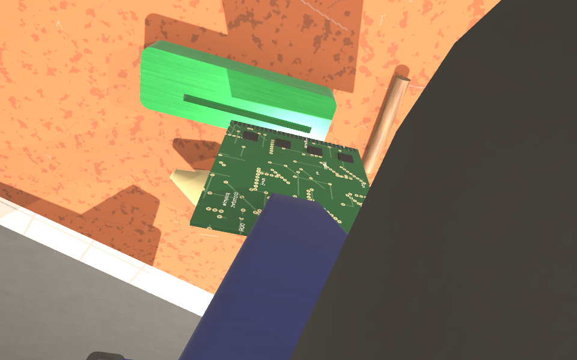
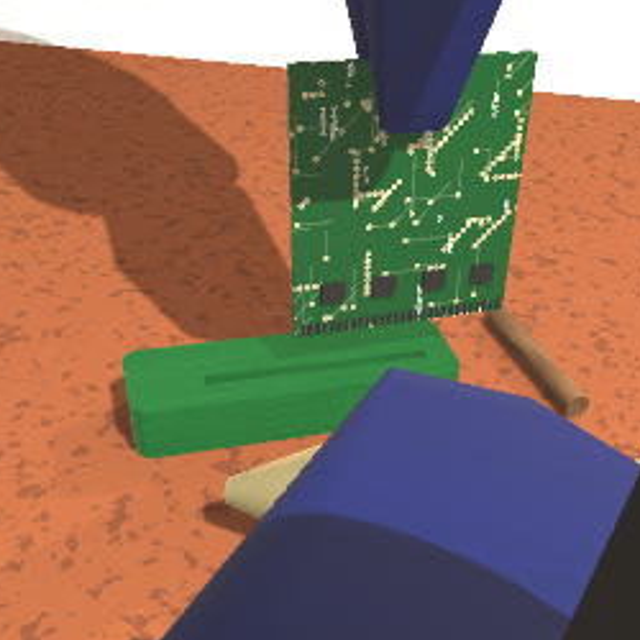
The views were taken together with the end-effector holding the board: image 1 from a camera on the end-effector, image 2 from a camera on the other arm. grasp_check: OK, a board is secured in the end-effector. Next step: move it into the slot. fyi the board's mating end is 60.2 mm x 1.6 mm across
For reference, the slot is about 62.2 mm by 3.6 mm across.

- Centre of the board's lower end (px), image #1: (295, 136)
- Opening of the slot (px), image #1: (249, 114)
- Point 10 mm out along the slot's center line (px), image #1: (246, 122)
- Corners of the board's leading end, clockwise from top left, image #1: (233, 120), (355, 148), (354, 151), (232, 123)
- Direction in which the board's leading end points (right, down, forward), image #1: [0.01, -0.55, 0.83]
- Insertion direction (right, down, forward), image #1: [0.00, -0.55, 0.83]
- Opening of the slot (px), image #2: (318, 366)
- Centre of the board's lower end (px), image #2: (400, 322)
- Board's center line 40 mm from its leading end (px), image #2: (409, 182)
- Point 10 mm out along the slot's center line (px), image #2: (318, 335)
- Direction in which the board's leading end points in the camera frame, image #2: [-0.06, 0.77, 0.64]
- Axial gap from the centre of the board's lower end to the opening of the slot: 11.1 mm
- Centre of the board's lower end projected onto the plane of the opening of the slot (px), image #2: (398, 356)
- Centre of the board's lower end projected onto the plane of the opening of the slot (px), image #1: (295, 126)

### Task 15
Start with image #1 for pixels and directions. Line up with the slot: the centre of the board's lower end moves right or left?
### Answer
Left

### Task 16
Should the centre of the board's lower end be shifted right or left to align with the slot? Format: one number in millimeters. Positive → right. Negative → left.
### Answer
-23.0

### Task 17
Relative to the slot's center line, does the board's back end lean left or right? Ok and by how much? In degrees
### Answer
Left, 0.5°

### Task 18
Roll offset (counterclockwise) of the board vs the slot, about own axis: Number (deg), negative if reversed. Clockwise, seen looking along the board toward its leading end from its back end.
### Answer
+1.7

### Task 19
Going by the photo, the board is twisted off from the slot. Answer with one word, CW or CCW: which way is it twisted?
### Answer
CCW

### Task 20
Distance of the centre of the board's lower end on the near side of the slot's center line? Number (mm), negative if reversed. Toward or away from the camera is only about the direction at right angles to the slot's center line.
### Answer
-2.9

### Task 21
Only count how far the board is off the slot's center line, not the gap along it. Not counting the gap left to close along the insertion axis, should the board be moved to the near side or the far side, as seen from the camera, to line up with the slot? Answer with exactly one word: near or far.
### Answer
near
